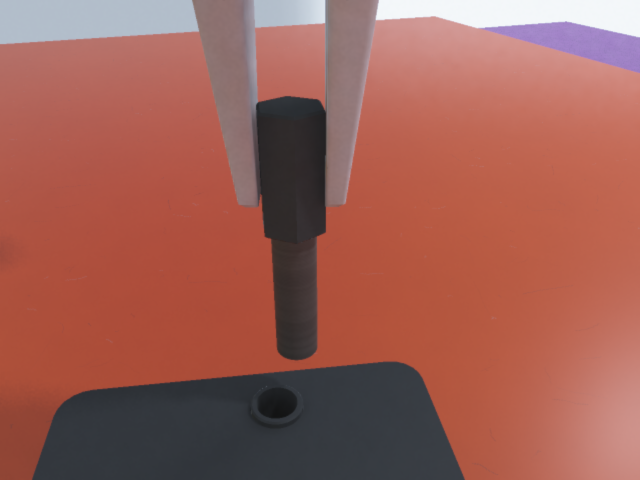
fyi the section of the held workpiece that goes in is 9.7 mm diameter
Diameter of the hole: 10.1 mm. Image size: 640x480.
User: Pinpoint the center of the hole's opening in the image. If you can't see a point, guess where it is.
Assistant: [277, 402]
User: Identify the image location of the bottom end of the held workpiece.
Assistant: [297, 346]
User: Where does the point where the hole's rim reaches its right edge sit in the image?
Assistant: [297, 401]
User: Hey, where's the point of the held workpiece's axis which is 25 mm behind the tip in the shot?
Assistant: [294, 257]
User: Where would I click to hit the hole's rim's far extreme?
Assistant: [276, 387]
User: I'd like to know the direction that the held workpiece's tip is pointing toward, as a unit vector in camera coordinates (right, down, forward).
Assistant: [0.00, 0.86, 0.50]
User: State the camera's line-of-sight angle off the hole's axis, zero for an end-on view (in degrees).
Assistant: 44
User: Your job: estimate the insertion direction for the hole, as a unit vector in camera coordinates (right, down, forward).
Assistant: [0.00, 0.86, 0.50]
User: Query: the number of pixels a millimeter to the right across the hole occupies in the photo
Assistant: 4.1
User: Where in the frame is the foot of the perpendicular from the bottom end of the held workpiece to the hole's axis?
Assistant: [274, 358]
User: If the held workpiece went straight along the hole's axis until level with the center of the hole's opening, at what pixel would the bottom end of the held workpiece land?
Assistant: [298, 389]
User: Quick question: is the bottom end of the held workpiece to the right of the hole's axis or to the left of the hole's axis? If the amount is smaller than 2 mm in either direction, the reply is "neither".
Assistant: Right
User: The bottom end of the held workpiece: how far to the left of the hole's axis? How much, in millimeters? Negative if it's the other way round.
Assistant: -5.3
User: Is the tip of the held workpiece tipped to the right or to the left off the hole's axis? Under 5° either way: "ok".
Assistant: ok
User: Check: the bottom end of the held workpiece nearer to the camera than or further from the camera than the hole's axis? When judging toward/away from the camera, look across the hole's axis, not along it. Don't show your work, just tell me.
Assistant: Further
